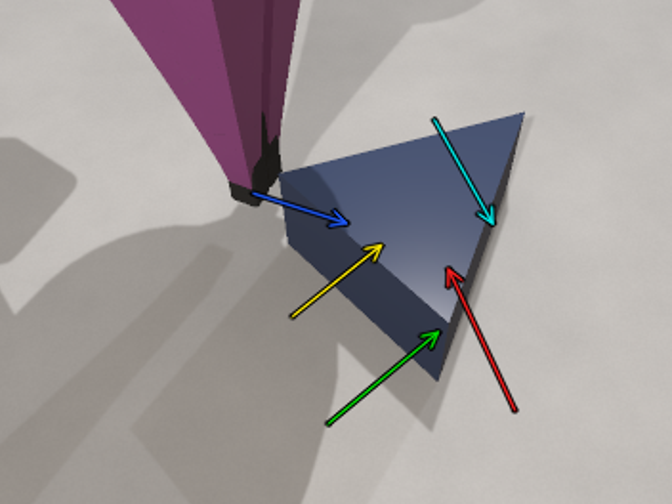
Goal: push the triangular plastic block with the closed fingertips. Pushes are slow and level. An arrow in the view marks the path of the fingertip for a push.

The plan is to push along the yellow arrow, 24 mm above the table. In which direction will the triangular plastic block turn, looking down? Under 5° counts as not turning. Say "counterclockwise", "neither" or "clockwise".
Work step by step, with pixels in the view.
The push goes from (292, 316) to (381, 245).
In the view, it goes mostly right.
The center of mass is at (415, 231). Projected to the push's height, it's at (417, 214).
The push's line passes through the center of mass.
Pushing right, through the center of mass, slides it with almost no turn.
Answer: neither
